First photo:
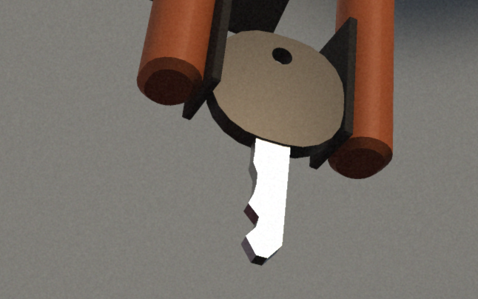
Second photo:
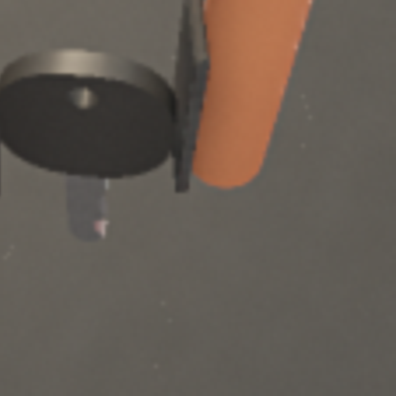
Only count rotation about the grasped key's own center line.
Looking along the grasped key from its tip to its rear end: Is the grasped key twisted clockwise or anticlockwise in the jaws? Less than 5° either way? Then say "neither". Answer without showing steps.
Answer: anticlockwise

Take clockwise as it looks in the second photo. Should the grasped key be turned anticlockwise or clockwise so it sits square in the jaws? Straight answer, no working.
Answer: anticlockwise

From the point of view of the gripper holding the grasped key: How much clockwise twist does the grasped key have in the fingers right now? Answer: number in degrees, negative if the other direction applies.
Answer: 9

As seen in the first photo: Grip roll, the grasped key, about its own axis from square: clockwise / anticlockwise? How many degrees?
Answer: anticlockwise, 9°
